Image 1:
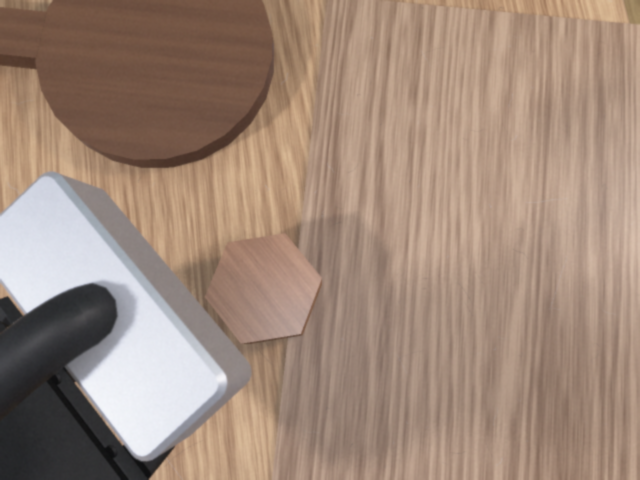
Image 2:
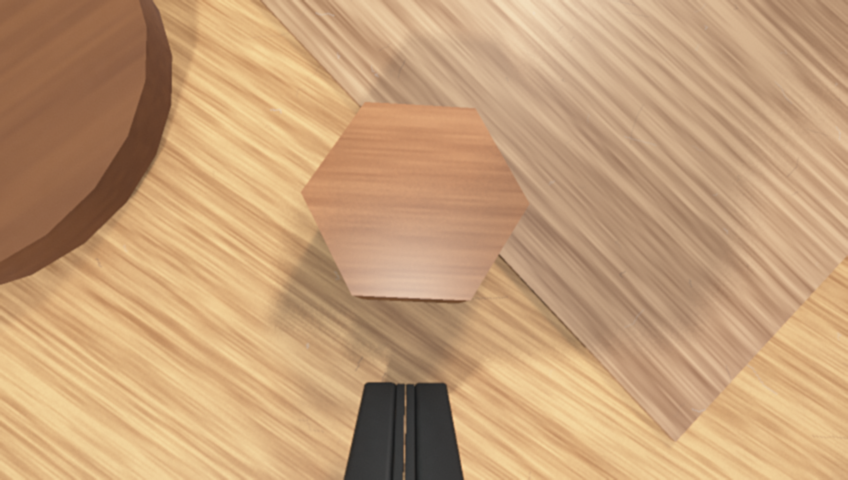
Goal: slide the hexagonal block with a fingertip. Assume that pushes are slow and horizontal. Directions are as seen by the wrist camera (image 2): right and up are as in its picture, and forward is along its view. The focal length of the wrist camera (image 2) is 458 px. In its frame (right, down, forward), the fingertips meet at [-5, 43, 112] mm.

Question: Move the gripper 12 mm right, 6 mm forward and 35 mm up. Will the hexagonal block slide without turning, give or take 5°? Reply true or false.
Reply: false

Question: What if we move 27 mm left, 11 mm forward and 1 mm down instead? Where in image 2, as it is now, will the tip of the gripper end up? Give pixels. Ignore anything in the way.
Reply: [307, 402]
